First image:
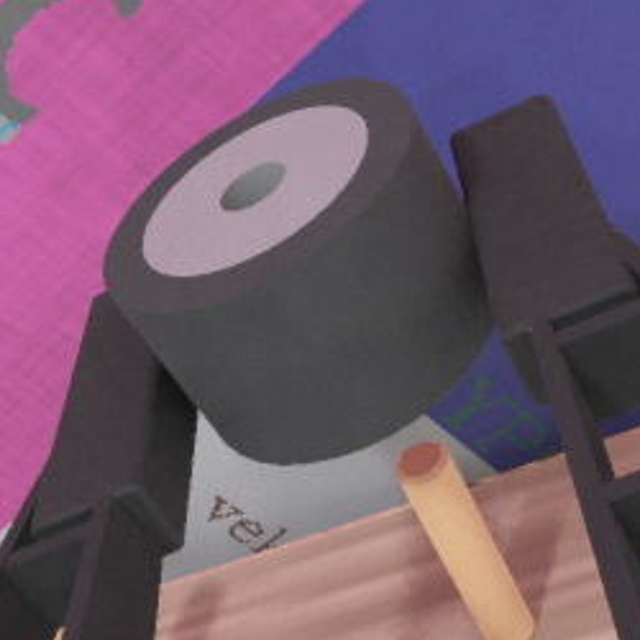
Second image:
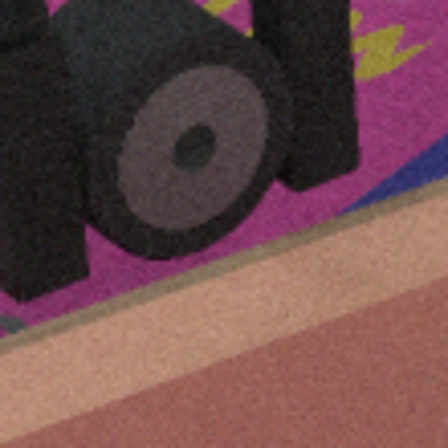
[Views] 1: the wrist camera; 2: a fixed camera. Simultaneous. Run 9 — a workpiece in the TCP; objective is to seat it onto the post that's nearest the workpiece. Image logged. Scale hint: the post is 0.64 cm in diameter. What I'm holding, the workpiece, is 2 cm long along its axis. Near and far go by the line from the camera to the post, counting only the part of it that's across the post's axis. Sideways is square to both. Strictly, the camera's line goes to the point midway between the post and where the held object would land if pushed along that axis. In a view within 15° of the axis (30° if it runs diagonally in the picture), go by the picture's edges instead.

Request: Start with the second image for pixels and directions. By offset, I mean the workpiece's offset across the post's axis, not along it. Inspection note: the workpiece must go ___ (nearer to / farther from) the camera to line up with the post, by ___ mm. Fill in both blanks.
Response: Farther from, 3.6 mm
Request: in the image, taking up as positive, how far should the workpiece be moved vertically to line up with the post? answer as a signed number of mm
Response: -4.2 mm
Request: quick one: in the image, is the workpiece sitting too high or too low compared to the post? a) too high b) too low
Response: a
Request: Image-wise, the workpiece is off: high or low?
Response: High
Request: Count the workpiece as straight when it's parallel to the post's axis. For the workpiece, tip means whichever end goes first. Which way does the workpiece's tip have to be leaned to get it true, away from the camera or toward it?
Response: Toward
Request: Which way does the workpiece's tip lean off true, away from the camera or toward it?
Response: Away
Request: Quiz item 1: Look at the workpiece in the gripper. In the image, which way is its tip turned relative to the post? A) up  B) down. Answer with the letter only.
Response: A
